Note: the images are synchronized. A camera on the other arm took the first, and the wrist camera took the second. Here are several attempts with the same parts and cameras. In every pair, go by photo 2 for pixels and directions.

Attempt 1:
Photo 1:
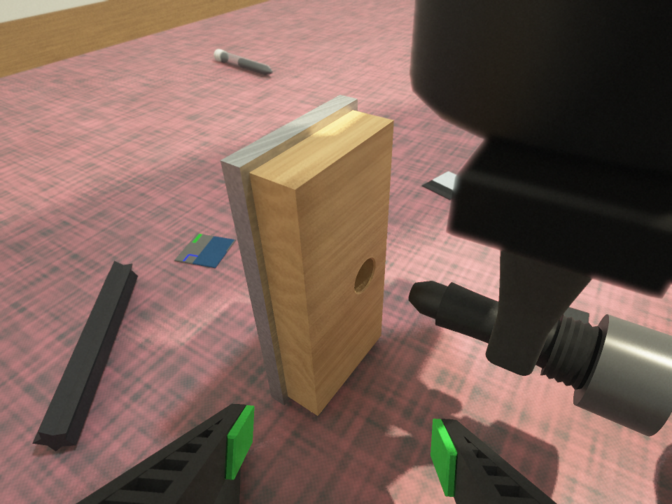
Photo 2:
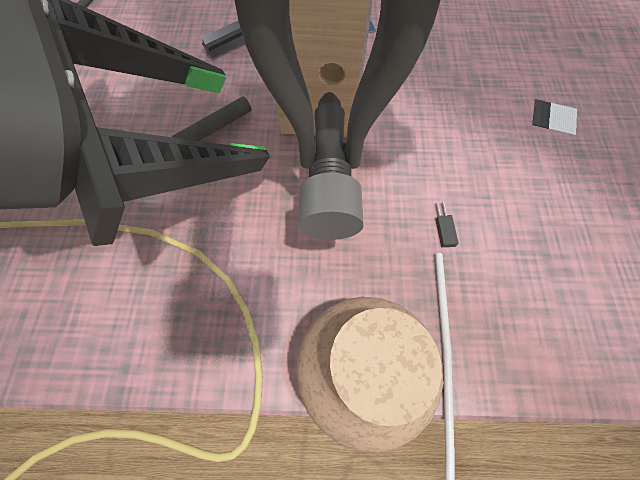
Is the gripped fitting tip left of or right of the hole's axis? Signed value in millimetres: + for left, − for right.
0.4
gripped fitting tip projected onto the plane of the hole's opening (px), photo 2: [331, 70]
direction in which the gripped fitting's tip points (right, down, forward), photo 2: [0.00, -0.92, 0.38]

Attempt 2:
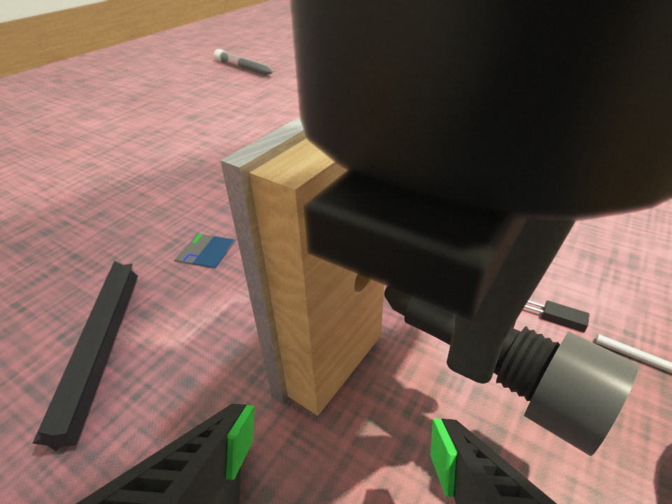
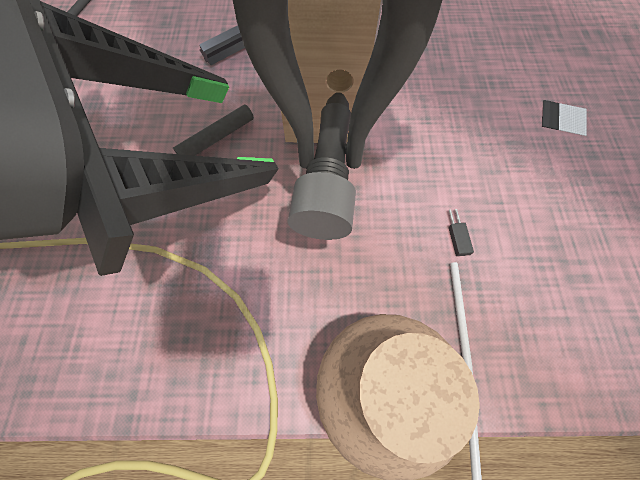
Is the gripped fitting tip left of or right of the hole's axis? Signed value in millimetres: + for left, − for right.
0.2
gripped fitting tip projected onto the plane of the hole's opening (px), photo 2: [339, 82]
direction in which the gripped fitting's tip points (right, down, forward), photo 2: [0.13, -0.92, 0.38]

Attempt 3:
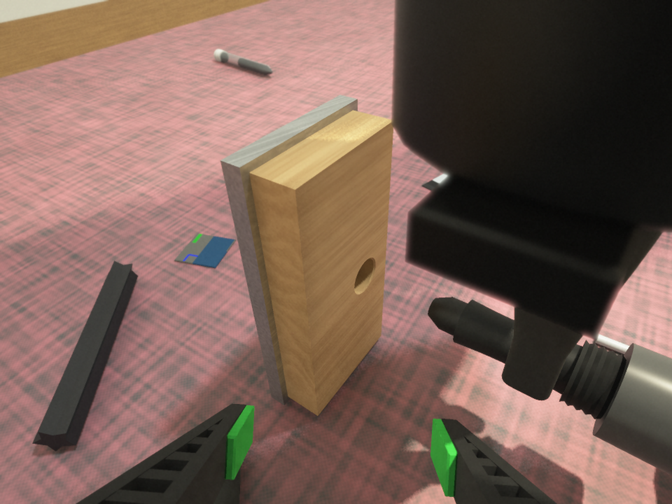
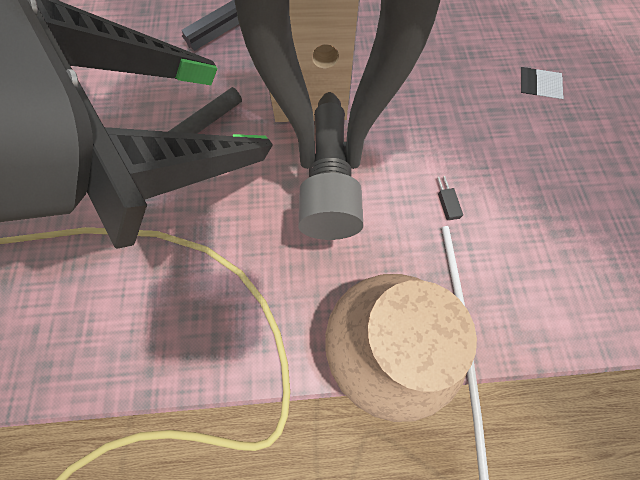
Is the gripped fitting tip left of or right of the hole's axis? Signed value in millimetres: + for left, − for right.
-0.8
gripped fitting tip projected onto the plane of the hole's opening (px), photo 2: [327, 59]
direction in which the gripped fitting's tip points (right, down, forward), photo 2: [0.00, -0.92, 0.38]

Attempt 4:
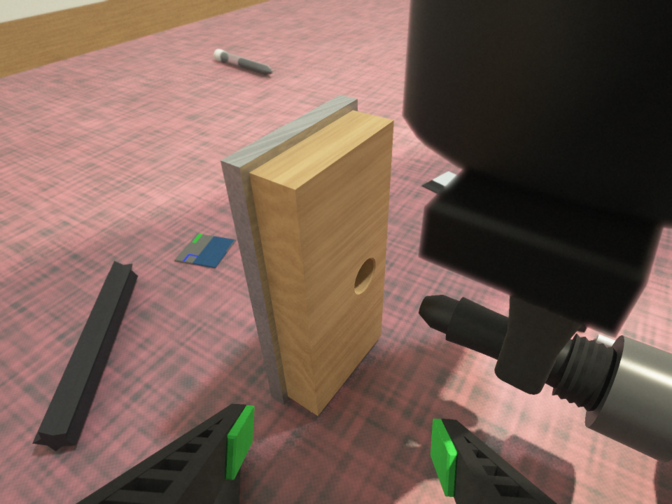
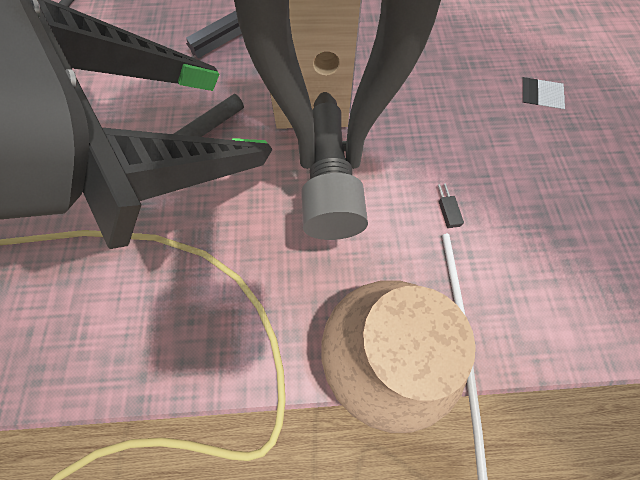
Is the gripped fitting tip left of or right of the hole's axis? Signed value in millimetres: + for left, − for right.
1.5
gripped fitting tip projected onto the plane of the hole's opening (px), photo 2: [323, 63]
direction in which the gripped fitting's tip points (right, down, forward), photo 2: [-0.06, -0.92, 0.38]

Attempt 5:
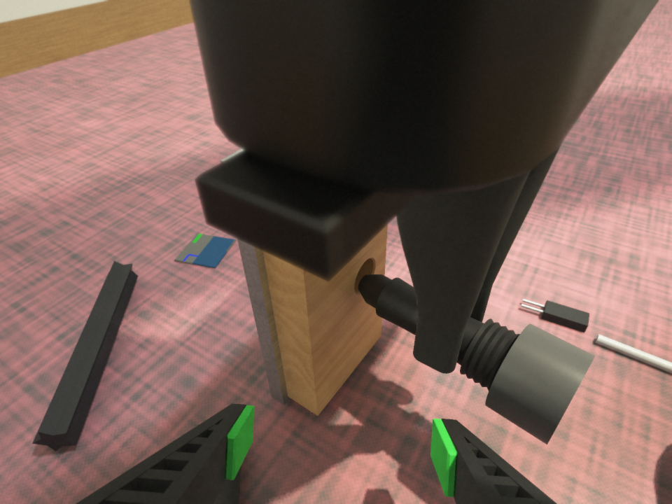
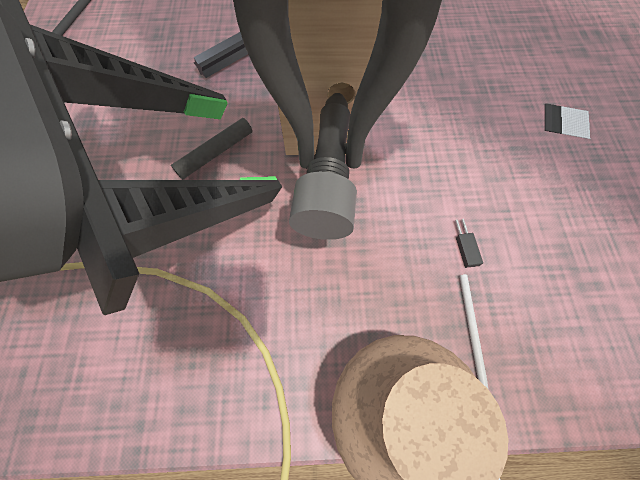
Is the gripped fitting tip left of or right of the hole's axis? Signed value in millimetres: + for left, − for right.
1.7
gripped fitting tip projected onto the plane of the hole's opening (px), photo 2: [337, 97]
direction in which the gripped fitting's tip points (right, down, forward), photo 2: [0.11, -0.92, 0.39]

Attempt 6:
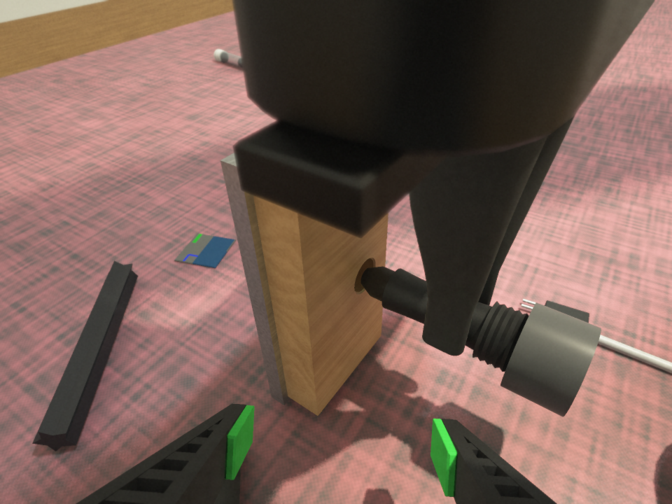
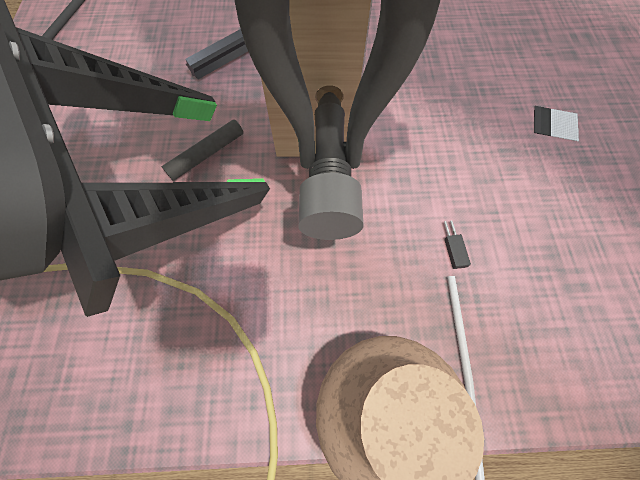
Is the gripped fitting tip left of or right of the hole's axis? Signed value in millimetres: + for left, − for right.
0.0
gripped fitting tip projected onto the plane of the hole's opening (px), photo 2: [329, 97]
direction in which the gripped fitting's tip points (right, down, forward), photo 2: [0.00, -0.92, 0.38]
